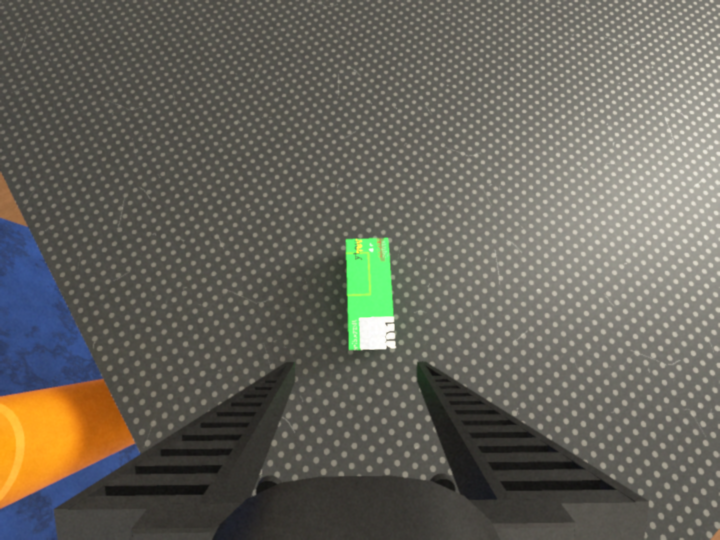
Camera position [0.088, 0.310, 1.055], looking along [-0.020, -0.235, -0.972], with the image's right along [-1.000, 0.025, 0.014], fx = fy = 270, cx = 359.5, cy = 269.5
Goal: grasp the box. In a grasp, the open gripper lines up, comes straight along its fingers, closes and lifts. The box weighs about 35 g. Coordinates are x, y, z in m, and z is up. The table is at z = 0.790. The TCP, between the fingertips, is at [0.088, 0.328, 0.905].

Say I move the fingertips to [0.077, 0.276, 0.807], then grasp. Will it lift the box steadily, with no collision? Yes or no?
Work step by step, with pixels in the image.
Open fingertips: [332, 297] and [401, 296]
Their height above the table: 0.017 m
Way in: clear.
The fingers overlap it by 0.026 m from their tips.
Width at the pads: 0.036 m
Once gripped, the pads press on it head-on.
Weight: about 35 g
Center of mass: [368, 294]
The pads can hold that.
Answer: Yes

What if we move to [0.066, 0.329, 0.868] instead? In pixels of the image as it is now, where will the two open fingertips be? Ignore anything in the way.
[340, 364] and [437, 363]

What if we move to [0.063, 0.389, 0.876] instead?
[346, 474] and [456, 473]

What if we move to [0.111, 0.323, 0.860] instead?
[276, 355] and [369, 355]

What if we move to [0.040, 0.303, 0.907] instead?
[385, 320] and [503, 319]
